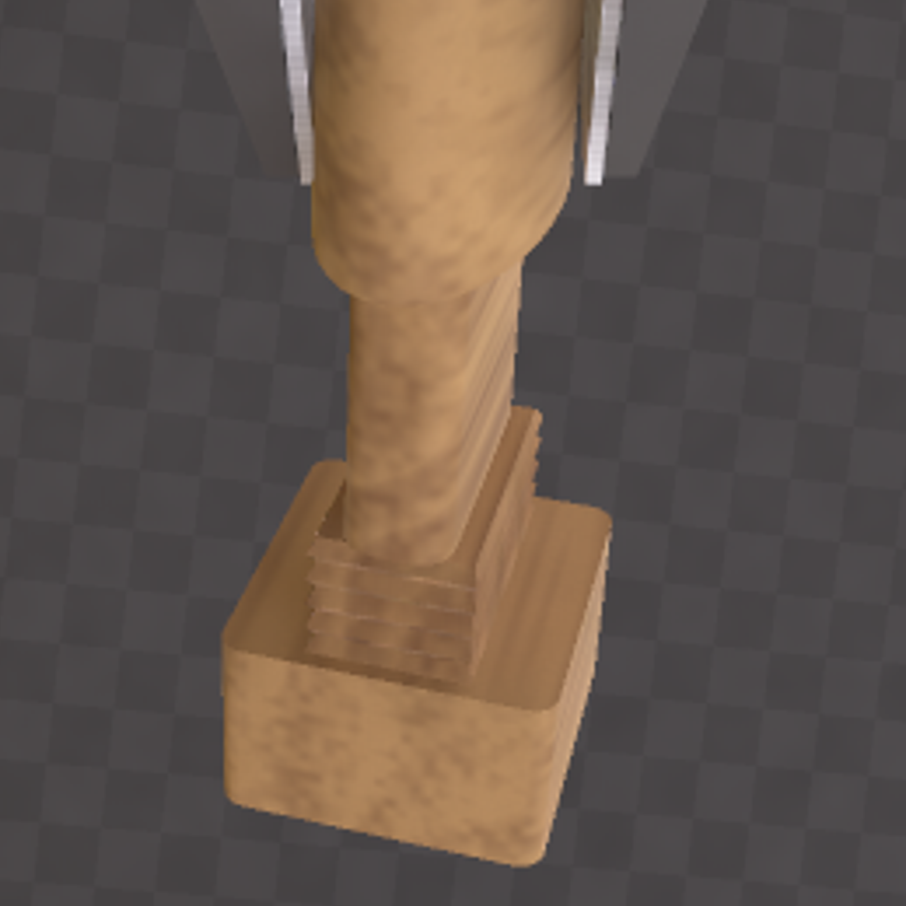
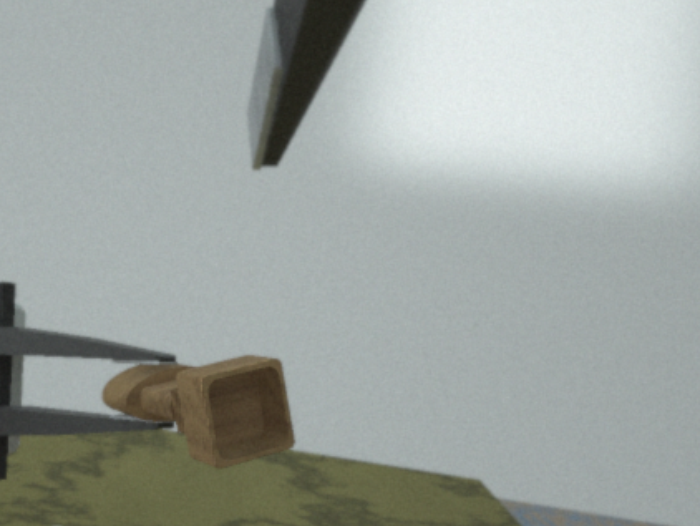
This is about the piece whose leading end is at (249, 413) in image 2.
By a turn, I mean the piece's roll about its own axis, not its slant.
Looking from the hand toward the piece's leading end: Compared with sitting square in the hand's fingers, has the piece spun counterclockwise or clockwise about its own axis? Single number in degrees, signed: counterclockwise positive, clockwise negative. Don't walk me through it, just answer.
-14
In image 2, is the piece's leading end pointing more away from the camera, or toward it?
toward
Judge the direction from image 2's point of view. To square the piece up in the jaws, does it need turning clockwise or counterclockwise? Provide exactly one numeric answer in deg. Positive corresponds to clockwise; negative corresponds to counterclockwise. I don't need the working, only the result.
14
